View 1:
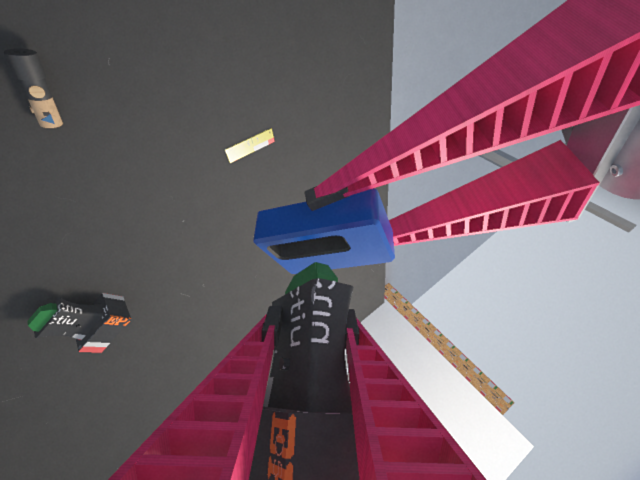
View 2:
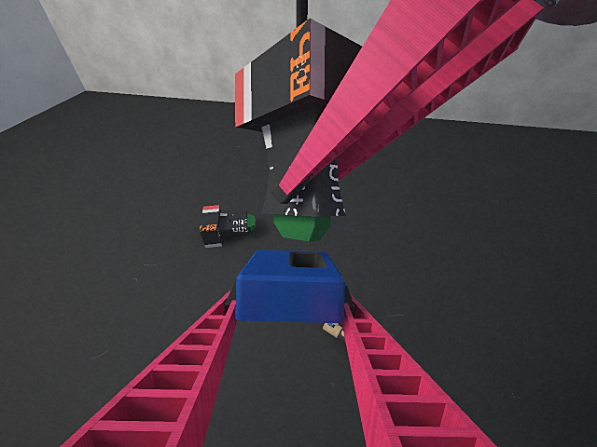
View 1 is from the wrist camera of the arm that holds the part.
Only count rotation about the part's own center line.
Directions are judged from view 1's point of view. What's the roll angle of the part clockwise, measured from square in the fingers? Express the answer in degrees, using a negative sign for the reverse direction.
+28.4
